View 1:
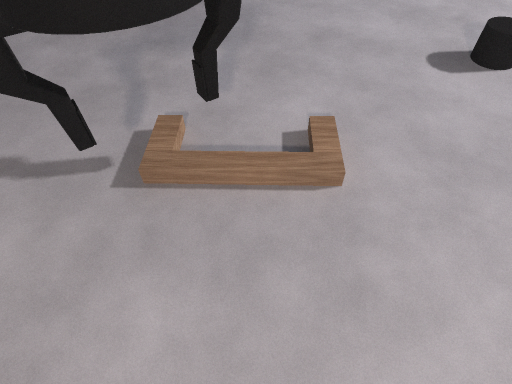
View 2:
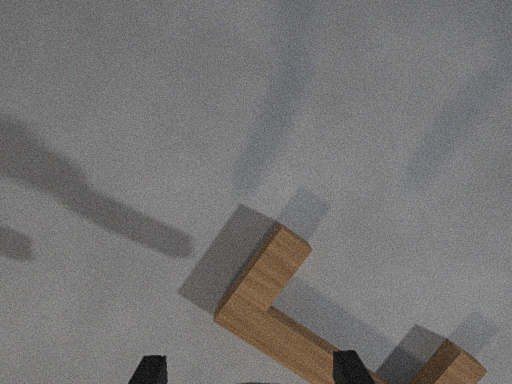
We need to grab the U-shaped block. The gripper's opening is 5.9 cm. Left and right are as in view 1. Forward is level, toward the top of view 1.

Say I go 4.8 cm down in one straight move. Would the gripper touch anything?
Yes
